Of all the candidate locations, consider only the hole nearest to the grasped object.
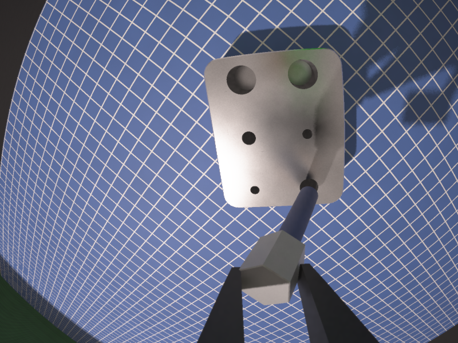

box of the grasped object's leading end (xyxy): [299, 186, 318, 203]
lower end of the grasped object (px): [308, 195]
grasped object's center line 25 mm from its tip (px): [301, 211]
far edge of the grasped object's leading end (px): [310, 203]
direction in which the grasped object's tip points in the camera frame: [0.46, -0.37, 0.81]
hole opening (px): [308, 187]
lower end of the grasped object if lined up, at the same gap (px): [310, 195]
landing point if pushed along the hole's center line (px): [307, 187]

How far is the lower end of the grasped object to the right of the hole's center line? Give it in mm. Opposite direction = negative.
-1.3
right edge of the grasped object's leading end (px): [318, 194]

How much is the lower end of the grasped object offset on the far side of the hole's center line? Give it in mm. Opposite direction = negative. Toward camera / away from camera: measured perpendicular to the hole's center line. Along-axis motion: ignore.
-0.6
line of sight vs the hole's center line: 28 degrees

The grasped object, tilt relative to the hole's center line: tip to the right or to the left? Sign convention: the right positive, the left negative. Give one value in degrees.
16

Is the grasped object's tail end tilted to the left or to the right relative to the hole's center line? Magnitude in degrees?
16 degrees left
